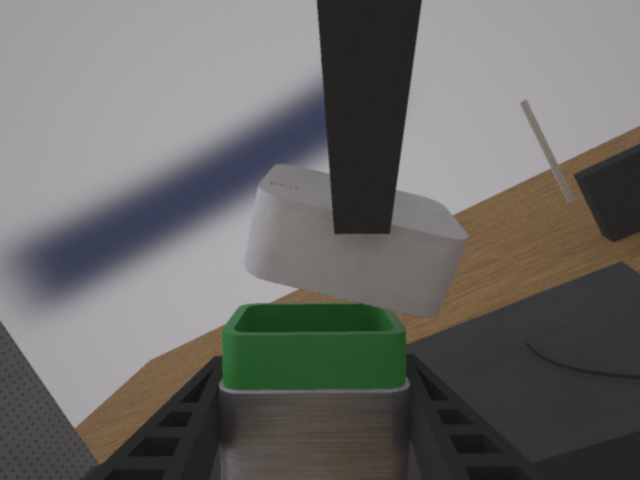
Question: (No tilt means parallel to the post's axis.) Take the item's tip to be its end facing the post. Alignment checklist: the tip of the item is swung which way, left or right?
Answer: left
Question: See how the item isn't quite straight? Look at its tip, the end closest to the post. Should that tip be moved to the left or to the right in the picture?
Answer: Right
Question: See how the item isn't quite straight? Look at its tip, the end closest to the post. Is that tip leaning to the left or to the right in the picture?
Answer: Left
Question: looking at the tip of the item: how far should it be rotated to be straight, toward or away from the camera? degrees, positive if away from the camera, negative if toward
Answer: -16°
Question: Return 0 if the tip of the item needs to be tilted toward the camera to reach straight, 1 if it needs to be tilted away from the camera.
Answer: 0
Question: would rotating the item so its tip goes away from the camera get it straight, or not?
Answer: no
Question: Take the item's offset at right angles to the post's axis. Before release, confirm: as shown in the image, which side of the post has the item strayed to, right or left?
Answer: Right
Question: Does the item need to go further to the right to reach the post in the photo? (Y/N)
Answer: N
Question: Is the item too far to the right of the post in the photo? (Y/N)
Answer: Y
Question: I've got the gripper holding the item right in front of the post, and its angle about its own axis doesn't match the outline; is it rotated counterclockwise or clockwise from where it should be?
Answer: It's rotated 2° clockwise from where it should be.
